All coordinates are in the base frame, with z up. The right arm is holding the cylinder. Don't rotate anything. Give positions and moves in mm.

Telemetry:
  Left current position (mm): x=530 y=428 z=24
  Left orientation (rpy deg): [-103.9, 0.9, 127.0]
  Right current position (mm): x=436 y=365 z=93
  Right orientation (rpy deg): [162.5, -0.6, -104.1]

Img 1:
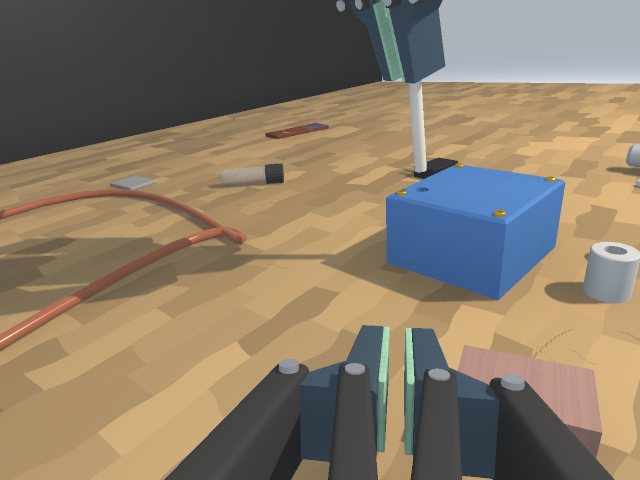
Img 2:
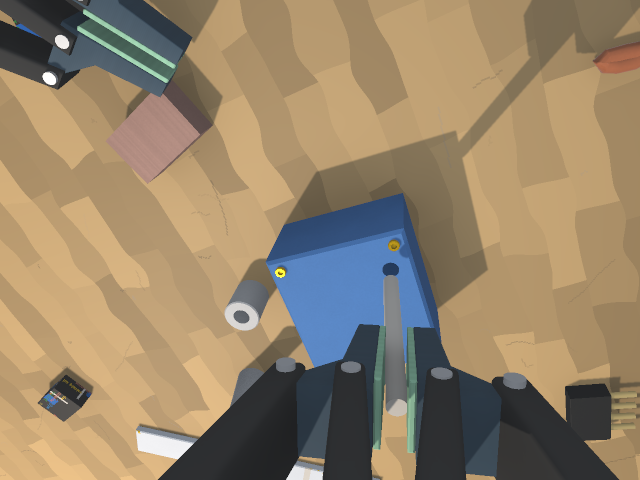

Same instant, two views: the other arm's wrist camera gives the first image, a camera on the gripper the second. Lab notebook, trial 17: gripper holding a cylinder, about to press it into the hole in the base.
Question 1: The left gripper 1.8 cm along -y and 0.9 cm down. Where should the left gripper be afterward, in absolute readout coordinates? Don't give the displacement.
x=530 y=410 z=15
